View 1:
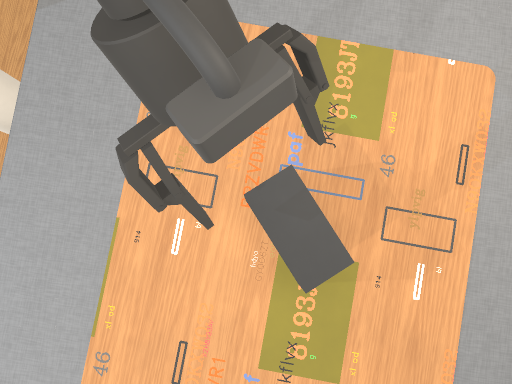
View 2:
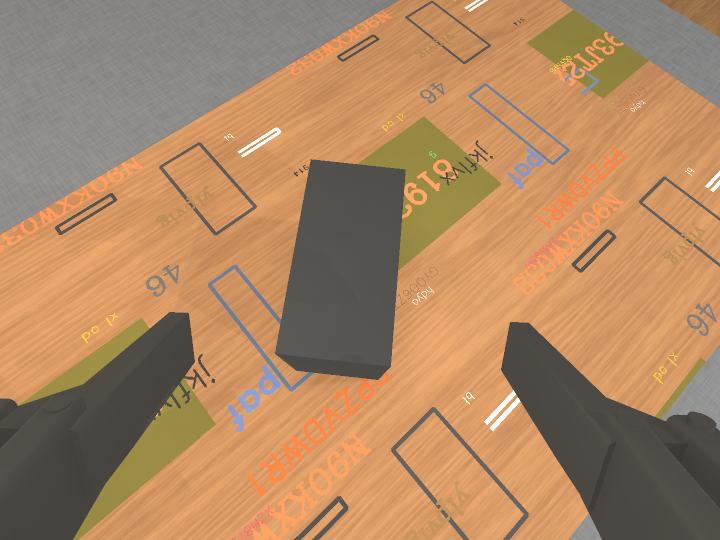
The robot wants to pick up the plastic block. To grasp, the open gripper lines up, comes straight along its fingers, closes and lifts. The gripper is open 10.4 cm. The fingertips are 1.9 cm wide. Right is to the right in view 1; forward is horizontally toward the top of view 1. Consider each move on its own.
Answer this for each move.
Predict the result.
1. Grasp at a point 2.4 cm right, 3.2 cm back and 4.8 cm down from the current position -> It's held firmly, and lifts cleanly.
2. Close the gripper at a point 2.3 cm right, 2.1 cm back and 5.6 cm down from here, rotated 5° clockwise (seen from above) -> It's held firmly, and lifts cleanly.
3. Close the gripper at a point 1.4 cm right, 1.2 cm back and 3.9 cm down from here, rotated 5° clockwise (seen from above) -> It's held firmly, and lifts cleanly.
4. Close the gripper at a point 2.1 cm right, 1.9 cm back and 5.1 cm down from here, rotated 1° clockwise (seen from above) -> It's held firmly, and lifts cleanly.
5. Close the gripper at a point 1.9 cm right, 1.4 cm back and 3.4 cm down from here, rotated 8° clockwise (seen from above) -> The fingers miss it, and close on air.
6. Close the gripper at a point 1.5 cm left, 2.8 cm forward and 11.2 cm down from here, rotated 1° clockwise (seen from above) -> A finger hits the table on the way in.
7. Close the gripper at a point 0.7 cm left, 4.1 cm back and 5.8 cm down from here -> A finger hits the plastic block on the way in.
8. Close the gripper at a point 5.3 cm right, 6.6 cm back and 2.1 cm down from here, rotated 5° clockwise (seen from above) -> The fingers miss it, and close on air.
